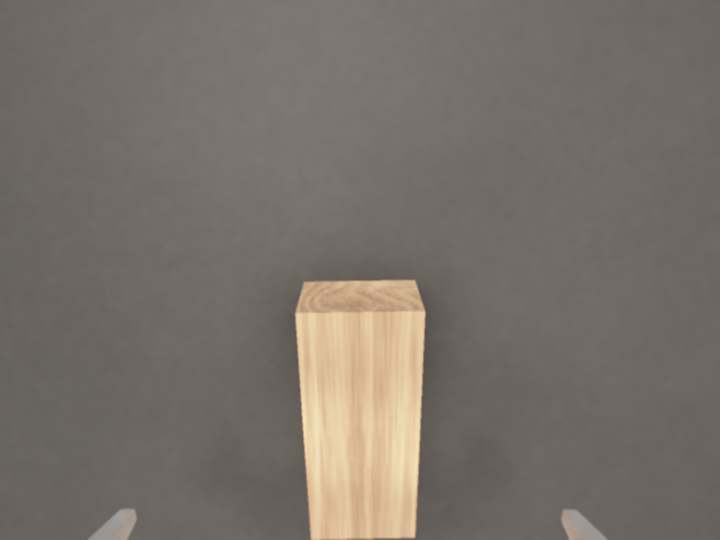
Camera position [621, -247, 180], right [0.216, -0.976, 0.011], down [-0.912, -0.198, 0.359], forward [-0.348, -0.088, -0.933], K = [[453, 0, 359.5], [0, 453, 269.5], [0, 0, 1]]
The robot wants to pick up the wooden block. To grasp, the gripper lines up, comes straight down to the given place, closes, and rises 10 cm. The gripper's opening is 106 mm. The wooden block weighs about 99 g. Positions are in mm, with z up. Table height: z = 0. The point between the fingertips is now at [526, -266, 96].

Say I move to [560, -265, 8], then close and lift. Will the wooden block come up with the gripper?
No

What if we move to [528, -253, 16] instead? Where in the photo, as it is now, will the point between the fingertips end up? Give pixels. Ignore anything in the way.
[320, 334]

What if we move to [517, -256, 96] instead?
[304, 532]

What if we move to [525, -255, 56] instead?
[317, 402]

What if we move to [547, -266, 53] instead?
[365, 347]

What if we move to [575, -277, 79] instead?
[433, 316]
